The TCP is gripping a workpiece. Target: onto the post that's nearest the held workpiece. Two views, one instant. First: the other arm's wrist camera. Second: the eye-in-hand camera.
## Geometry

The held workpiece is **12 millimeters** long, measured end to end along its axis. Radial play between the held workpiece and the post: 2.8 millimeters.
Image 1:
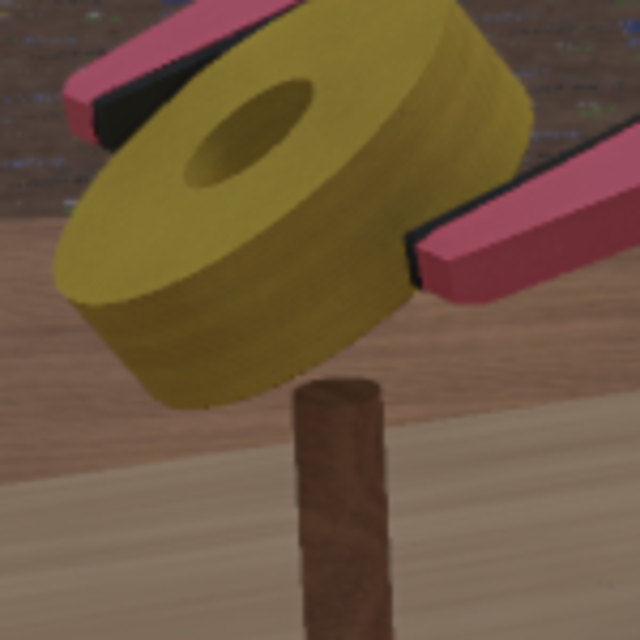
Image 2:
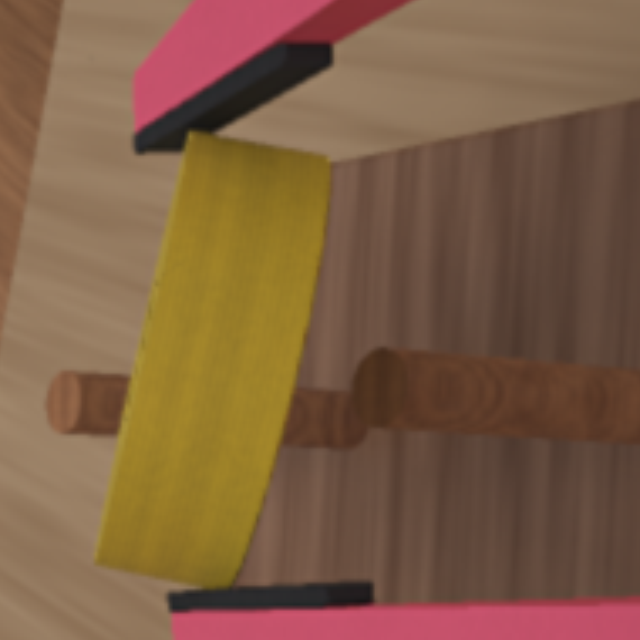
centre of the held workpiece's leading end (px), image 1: (337, 240)
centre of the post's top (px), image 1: (337, 391)
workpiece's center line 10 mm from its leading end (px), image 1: (264, 152)
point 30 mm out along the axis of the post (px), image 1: (319, 42)
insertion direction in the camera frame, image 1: [0.02, 0.96, 0.27]
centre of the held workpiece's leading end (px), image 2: (274, 377)
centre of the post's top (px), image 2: (379, 387)
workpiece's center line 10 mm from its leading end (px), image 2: (164, 355)
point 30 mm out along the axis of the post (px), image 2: (111, 367)
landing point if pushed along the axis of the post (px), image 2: (385, 386)
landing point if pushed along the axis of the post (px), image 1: (344, 389)

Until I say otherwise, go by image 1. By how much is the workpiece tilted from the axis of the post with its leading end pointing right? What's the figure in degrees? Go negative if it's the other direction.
+34

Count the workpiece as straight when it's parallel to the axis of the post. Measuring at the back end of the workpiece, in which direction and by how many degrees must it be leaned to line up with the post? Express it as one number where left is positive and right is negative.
-34°

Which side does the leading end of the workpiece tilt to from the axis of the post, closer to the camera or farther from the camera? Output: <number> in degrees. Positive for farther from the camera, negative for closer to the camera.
+9

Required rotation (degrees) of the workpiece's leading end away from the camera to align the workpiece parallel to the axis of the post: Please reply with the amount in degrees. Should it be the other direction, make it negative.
-9
